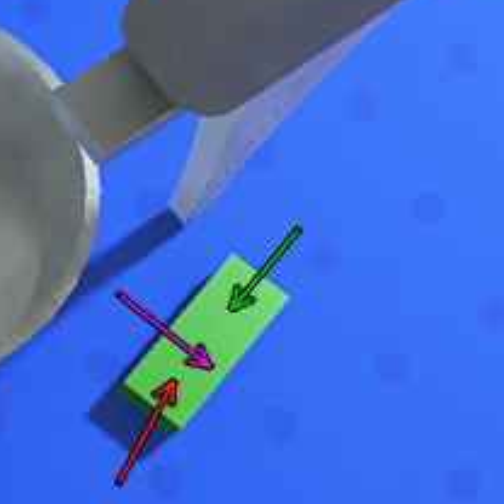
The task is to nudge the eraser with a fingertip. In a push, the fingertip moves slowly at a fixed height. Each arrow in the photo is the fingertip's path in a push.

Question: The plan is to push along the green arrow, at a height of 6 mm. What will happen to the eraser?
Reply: It slides along with almost no turn.
